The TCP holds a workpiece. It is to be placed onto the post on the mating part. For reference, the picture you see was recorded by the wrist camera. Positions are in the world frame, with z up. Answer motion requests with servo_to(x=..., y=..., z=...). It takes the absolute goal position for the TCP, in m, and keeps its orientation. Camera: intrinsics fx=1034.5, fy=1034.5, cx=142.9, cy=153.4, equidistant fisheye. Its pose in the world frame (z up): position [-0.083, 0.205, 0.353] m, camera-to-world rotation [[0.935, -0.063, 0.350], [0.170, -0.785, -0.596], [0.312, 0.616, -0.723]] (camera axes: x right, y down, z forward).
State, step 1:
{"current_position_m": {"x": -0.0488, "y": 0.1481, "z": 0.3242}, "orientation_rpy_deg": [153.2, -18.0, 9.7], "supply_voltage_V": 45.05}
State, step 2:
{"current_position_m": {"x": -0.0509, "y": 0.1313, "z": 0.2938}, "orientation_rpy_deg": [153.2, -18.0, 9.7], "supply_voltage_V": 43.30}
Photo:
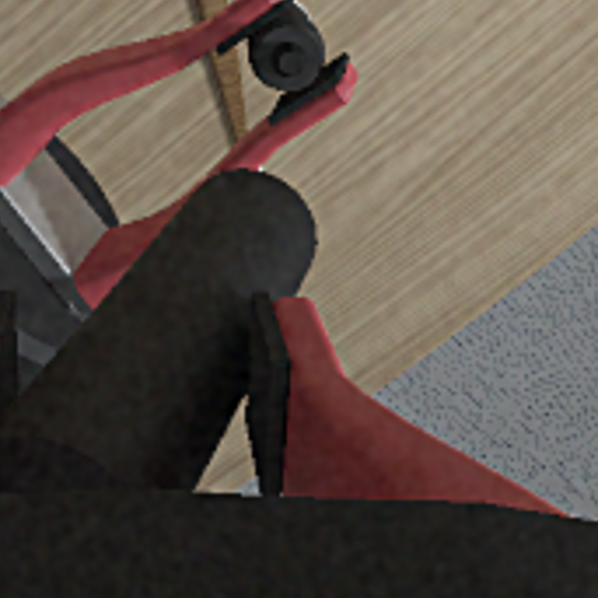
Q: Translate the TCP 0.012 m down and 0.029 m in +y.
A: servo_to(x=-0.0509, y=0.1603, z=0.2818)
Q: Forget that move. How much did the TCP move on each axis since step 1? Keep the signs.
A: {"x": -0.0021, "y": -0.0168, "z": -0.0304}
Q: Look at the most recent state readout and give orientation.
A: [153.2, -18.0, 9.7]
